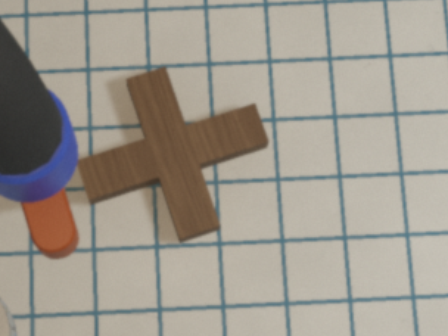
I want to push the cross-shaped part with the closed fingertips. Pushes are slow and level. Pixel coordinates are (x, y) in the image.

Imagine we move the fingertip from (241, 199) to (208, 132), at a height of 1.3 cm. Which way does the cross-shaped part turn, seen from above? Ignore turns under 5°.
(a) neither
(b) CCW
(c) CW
b
